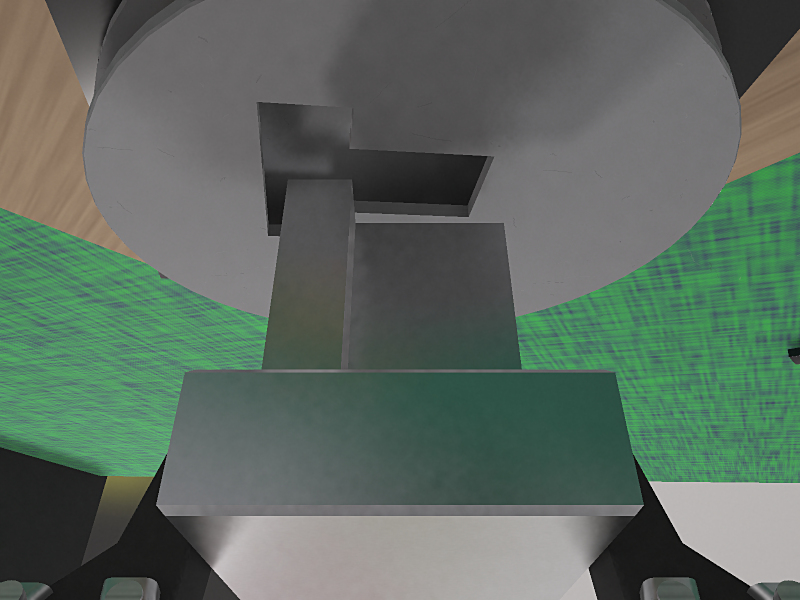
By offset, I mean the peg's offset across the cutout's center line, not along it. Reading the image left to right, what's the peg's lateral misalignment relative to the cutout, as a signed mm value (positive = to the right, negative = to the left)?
+5.0 mm
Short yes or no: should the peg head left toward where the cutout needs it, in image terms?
Yes
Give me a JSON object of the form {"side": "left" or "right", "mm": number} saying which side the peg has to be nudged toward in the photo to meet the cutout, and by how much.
{"side": "left", "mm": 5.0}
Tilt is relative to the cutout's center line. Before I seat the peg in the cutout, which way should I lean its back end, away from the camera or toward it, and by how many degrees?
Away from the camera, by 10.8 degrees.
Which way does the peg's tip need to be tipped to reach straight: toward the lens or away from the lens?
Toward the lens, by 10.8°.
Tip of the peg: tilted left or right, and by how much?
Right by 2.2°
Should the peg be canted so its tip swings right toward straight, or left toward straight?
Left
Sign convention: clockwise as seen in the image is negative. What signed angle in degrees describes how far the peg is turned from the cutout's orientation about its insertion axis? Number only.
7.5
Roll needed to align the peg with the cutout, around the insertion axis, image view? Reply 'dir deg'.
cw 7.5
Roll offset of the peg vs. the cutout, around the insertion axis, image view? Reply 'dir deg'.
ccw 7.5
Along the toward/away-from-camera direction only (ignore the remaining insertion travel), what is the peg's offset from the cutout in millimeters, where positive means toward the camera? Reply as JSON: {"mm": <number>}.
{"mm": -3.4}
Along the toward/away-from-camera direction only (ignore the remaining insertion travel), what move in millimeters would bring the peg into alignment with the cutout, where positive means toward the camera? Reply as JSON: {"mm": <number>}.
{"mm": 3.4}
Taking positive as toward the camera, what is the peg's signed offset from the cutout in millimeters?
-3.4 mm
